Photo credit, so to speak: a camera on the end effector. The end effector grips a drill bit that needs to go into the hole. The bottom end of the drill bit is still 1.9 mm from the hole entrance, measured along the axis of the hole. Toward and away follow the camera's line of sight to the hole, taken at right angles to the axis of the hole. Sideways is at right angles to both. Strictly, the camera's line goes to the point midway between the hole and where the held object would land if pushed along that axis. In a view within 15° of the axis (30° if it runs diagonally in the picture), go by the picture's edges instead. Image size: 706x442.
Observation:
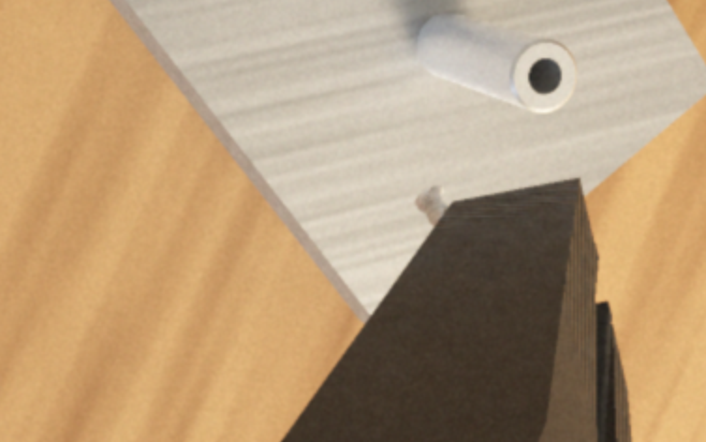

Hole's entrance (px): (545, 76)
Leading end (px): (429, 196)
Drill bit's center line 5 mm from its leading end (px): (438, 206)
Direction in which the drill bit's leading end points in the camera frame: [-0.30, -0.21, 0.93]
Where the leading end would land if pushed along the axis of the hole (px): (422, 192)
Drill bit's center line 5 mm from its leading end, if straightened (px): (446, 205)
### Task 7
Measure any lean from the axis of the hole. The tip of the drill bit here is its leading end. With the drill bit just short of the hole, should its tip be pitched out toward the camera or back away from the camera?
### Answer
Out toward the camera
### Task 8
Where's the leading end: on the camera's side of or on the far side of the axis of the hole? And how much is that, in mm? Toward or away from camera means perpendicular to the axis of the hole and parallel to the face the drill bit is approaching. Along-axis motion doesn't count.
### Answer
Camera's side, 8 mm
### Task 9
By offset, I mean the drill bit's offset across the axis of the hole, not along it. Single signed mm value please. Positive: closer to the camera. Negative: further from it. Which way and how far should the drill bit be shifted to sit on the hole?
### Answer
-8
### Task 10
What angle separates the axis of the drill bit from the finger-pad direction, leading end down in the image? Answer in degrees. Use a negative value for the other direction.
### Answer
3
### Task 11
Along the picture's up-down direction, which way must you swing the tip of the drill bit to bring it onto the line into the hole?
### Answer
Downward
